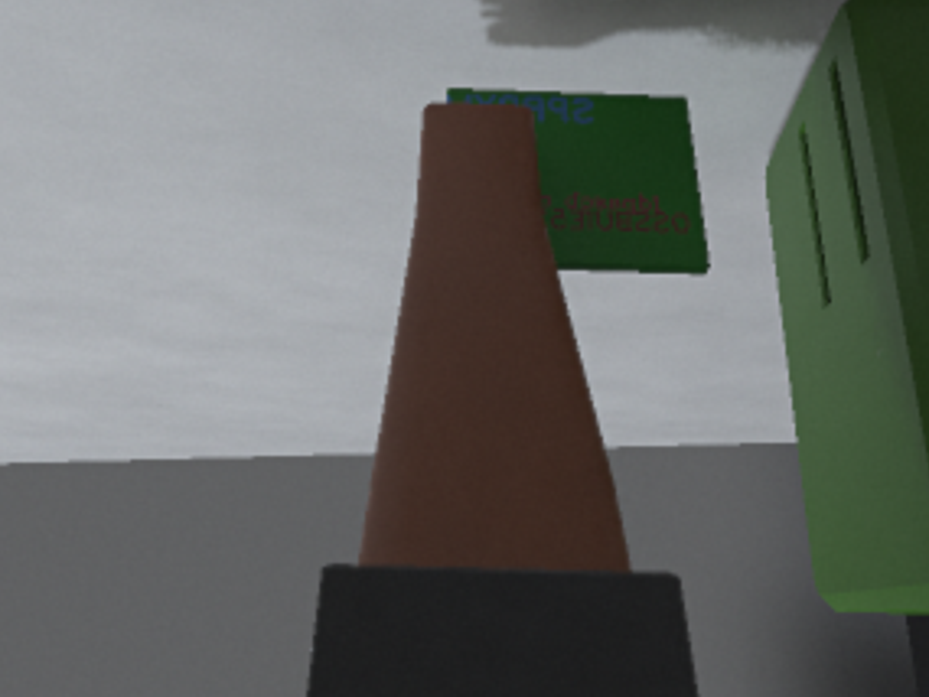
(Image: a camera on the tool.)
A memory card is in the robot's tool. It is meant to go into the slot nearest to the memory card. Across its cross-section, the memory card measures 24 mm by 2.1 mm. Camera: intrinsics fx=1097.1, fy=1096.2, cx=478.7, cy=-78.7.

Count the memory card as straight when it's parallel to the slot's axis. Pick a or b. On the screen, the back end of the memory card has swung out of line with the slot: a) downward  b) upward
b

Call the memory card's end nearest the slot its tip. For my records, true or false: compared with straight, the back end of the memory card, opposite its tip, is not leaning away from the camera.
True

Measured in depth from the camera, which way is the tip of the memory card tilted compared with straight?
Away from the camera

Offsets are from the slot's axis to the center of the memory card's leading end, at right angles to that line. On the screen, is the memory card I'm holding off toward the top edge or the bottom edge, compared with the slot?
bottom

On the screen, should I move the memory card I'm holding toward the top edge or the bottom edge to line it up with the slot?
top
